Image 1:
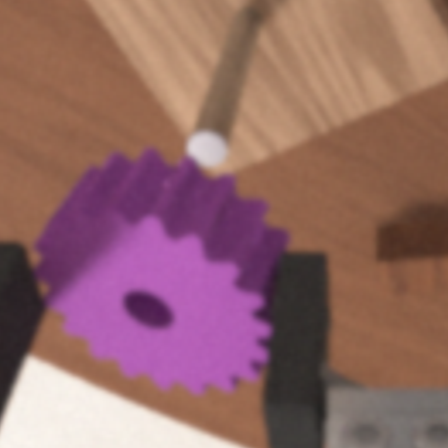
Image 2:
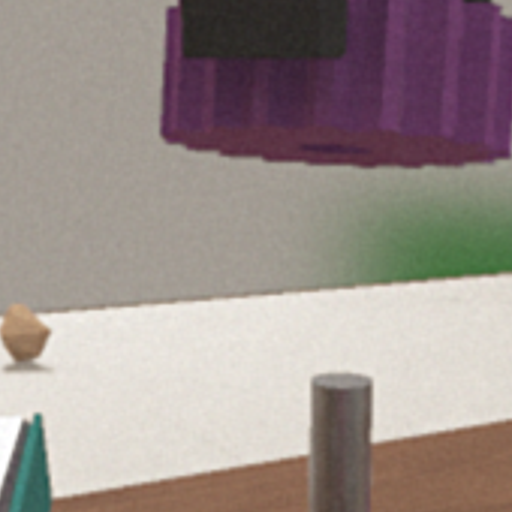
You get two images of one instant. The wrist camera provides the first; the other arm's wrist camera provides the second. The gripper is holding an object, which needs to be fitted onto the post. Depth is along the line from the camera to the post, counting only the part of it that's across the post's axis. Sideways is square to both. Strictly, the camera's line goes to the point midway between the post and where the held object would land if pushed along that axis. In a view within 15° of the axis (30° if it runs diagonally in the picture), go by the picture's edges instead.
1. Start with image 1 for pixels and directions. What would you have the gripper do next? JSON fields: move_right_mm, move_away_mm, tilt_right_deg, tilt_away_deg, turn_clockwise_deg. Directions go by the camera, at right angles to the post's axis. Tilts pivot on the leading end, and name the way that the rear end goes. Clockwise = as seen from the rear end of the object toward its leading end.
{"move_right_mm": -0.7, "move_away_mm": -1.4, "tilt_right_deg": 10, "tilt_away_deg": -6, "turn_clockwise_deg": 0}
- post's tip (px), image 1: (207, 149)
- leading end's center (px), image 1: (181, 248)
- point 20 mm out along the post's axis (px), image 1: (188, 211)
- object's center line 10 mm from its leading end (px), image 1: (159, 288)
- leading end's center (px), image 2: (334, 149)
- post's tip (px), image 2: (342, 379)
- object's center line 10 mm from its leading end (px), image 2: (339, 64)
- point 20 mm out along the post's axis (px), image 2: (345, 218)
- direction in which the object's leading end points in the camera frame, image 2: [-0.06, 1.00, 0.05]
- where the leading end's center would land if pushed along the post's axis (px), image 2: (330, 378)
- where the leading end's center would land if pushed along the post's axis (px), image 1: (208, 155)
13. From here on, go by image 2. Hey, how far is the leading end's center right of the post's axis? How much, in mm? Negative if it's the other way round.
-1
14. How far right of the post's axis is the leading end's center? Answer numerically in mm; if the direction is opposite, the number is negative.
-1
